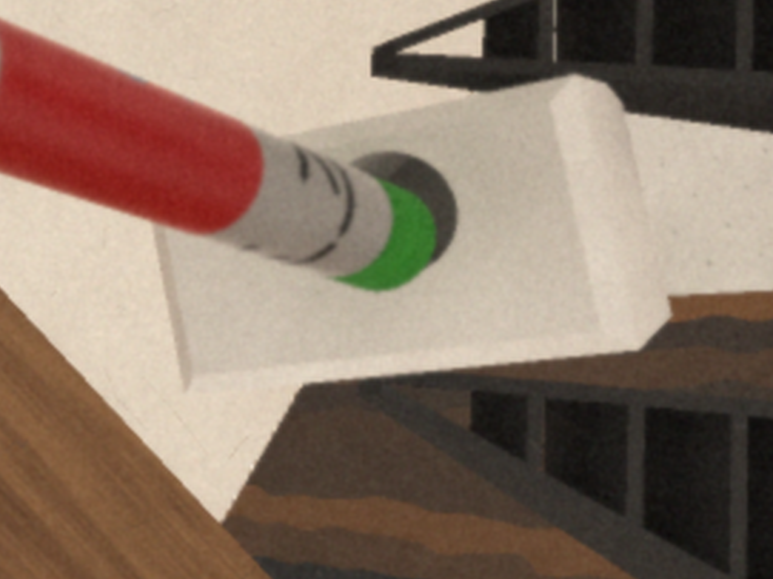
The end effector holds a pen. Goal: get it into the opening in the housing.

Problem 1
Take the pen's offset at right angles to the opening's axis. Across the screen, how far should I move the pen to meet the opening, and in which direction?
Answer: 0.7 mm to the left
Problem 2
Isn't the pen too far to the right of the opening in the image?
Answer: Yes
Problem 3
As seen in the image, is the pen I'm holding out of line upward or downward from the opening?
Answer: downward
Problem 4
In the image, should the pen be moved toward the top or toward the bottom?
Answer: Top
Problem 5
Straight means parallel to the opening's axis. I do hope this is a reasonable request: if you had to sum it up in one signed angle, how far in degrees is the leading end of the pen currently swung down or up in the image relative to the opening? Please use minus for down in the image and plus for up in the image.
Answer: -13°
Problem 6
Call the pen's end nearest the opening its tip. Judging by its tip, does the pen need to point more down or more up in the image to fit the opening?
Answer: up
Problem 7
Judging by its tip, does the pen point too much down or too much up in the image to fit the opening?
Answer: down
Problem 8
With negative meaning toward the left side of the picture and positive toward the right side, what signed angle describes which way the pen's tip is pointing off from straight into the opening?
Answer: +13°
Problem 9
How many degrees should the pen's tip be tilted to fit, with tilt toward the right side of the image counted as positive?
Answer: -13°
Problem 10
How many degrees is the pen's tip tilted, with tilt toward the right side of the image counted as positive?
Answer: 13°
